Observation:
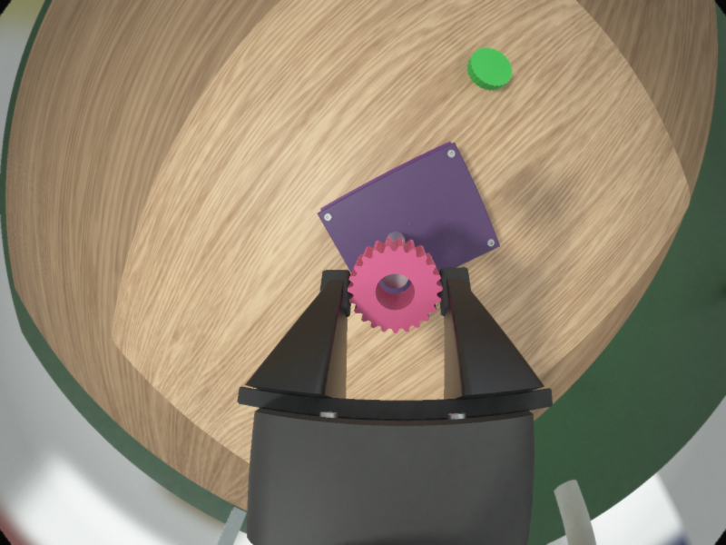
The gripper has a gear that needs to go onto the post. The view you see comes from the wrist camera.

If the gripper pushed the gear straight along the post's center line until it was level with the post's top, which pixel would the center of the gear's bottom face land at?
[395, 275]
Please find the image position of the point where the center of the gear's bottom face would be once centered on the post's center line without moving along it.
[394, 277]
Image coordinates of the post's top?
[394, 275]
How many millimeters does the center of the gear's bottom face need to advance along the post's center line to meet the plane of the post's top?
2.2 mm
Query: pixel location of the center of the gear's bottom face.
[395, 277]
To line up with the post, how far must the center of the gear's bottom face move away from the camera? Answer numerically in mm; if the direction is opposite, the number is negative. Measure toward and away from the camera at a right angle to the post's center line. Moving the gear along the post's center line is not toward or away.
-0.1
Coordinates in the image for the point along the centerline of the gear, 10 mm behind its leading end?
[395, 287]
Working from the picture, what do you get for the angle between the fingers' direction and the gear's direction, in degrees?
41 degrees
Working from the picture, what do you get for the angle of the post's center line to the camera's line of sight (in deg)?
20 degrees
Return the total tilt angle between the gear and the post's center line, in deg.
0 degrees
